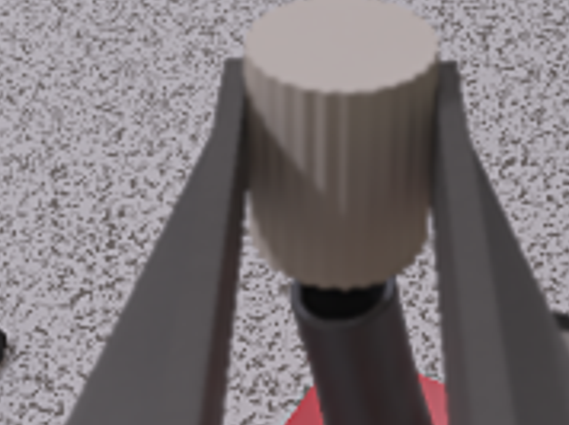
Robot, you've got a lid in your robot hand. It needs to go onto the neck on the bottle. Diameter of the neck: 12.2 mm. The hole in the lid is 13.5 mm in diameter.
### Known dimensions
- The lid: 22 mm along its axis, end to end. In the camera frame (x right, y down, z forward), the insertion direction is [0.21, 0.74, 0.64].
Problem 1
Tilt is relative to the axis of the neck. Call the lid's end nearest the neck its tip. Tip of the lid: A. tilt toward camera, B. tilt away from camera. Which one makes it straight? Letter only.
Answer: B

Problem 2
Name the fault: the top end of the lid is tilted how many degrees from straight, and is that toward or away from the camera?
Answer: 6 degrees away from the camera

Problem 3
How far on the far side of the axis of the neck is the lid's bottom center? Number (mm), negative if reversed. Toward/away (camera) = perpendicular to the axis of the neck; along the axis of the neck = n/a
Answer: -4

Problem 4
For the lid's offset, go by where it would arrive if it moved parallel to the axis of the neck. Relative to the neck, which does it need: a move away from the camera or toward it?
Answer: away

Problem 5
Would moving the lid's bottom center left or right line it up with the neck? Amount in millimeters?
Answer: 1 mm left

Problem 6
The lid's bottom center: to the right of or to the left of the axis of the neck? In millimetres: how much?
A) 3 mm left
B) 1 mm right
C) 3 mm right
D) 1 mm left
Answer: B

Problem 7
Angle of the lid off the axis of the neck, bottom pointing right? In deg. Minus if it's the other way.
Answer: -12

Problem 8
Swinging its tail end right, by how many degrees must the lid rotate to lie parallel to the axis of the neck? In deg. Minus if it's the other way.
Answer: -12

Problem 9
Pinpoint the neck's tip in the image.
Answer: (342, 286)

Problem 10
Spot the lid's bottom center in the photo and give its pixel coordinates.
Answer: (338, 230)

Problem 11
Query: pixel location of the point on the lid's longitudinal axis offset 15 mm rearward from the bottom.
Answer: (340, 107)

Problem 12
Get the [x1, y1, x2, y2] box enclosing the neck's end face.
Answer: [288, 246, 396, 329]

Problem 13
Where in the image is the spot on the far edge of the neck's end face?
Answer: (332, 248)

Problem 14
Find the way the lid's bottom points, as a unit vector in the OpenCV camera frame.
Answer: [0.01, 0.83, 0.55]

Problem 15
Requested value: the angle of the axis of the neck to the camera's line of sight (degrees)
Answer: 43

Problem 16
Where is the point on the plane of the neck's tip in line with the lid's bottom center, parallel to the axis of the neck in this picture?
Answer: (358, 308)

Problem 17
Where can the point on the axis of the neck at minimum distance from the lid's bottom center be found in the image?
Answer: (321, 209)

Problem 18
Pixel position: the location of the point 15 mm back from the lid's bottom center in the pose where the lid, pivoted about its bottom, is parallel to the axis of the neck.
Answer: (311, 121)
